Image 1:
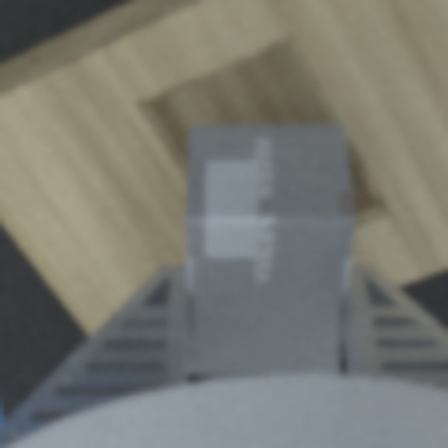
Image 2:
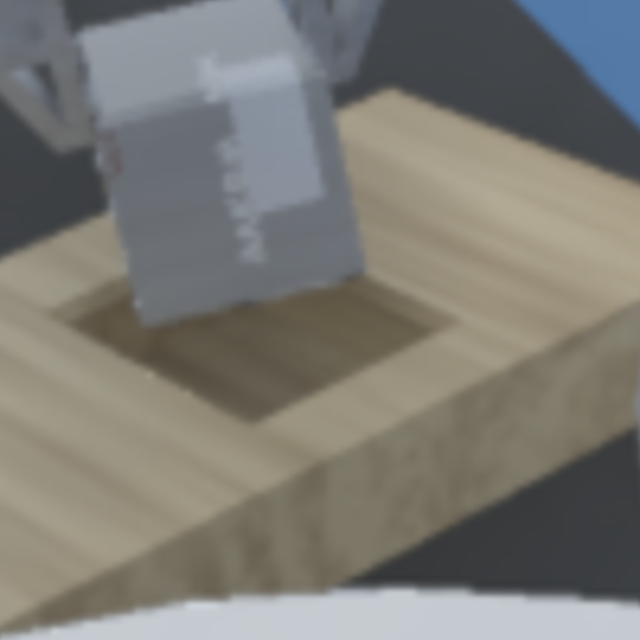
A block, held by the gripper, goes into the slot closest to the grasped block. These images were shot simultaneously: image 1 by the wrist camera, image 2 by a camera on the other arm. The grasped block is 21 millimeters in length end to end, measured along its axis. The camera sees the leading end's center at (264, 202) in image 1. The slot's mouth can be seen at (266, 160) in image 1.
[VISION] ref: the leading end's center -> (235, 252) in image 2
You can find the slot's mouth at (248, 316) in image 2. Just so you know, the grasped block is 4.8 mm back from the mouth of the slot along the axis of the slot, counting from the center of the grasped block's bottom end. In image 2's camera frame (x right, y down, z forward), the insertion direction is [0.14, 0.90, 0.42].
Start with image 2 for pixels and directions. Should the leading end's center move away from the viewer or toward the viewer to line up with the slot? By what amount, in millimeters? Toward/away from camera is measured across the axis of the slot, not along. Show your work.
Image 2: leading end at (235, 252), slot at (248, 316)
Image 1: leading end at (264, 202), slot at (266, 160)
Let g be the gap along the axis, d the offset away from image 2's camera, and s the offset to the right in image 2
s ≈ -0.3 mm
In image 2 it looks 6.2 mm out along the axis: 0.89 g + 0.46 d = 6.2
In image 1 it looks 6.1 mm out along the axis: 0.54 g + 0.84 d - 0.05 s = 6.1
Solving: g = 4.8 mm, d = 4.1 mm
Final answer: 4.1 mm toward

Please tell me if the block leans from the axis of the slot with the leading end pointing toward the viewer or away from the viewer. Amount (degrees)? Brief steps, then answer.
Leading end at (235, 252)
20 mm back along its center line: (192, 54)
If it were straight, that would be at (207, 59)
The difference has a component of 8.0 px away from the viewer
At about 4.15 px/mm, that's 8.0 / 4.15 = 1.9 mm
Its rear end leans asin(1.9 / 20) = 5° that way, so its leading end points toward the viewer
Final answer: 5° toward

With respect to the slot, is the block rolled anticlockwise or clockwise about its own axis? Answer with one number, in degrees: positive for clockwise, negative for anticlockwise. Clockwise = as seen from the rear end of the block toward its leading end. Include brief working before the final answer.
Across its leading end, its midline runs from (137, 275) to (334, 228)
Matched to the slot, that would run from (154, 289) to (315, 215)
So it's rolled about 29° clockwise
Final answer: 29

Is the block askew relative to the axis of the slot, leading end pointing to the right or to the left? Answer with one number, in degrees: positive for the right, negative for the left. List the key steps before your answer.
Leading end at (235, 252)
20 mm back along its center line: (192, 54)
If it were straight, that would be at (207, 59)
The difference has a component of 14.0 px to the left
At about 10.83 px/mm, that's 14.0 / 10.83 = 1.3 mm
Its rear end leans asin(1.3 / 20) = 4° that way, so its leading end points to the right
Final answer: 4
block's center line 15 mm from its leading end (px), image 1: (266, 274)
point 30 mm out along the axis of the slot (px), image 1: (258, 289)
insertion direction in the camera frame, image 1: [0.06, -0.58, 0.81]
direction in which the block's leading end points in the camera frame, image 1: [0.01, -0.66, 0.75]
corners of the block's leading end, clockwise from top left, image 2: (124, 228), (312, 183), (357, 278), (151, 327)
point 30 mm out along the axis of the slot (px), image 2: (204, 23)
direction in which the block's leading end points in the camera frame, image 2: [0.21, 0.92, 0.33]
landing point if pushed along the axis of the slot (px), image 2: (242, 296)
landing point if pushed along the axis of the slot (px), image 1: (265, 184)
